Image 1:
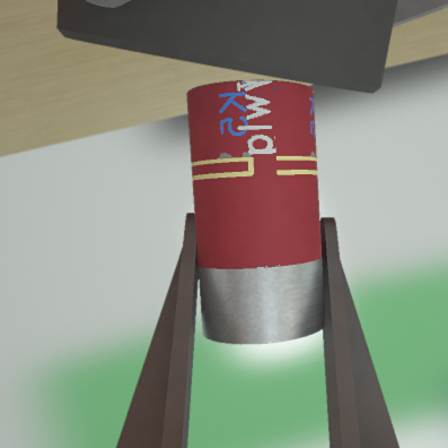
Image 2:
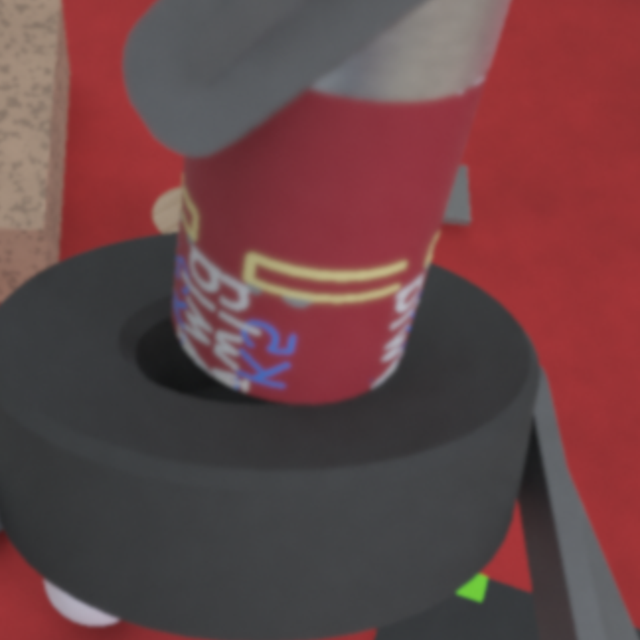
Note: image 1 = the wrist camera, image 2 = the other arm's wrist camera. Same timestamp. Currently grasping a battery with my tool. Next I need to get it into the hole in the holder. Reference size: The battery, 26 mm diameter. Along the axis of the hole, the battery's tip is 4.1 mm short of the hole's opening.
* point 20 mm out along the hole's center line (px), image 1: [238, 162]
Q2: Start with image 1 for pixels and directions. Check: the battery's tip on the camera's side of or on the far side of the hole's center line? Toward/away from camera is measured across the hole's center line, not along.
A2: camera's side
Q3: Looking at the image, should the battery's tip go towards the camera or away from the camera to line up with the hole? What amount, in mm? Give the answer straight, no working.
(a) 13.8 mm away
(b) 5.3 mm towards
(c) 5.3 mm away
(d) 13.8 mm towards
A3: c
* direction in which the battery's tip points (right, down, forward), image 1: [-0.05, -1.00, -0.07]
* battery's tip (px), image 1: [250, 91]
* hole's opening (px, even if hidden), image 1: [250, 70]
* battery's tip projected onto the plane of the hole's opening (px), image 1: [253, 71]
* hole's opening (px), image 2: [251, 338]
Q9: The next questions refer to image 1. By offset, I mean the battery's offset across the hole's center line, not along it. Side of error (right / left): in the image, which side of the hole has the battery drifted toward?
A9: Right
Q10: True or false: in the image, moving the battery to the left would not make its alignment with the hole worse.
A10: True
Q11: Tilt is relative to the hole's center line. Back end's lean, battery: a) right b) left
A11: a
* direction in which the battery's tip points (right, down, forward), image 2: [-0.19, 0.69, 0.70]
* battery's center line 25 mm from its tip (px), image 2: [327, 124]
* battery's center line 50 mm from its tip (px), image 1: [264, 329]
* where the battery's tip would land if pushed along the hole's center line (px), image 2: [288, 353]
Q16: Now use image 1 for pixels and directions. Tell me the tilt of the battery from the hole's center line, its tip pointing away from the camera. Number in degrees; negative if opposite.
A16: 13
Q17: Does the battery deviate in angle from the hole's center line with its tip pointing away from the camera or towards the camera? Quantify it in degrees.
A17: away, 13°
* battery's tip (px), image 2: [290, 320]
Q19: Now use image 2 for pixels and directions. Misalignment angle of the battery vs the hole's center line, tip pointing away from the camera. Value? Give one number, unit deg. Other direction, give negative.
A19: 16
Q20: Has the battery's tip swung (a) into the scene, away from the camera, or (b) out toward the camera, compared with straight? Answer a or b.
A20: a
